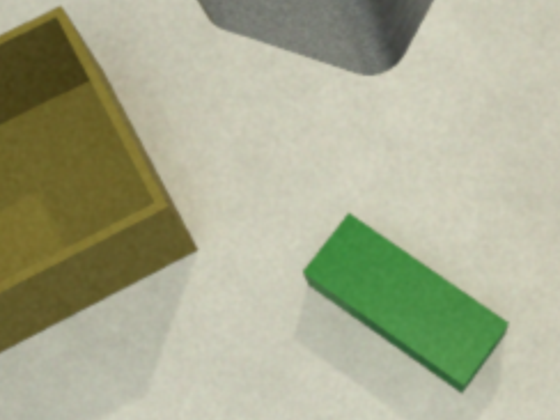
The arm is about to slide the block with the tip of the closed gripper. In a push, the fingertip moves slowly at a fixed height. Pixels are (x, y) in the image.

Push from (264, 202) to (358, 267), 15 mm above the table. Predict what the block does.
It slides along with almost no turn.
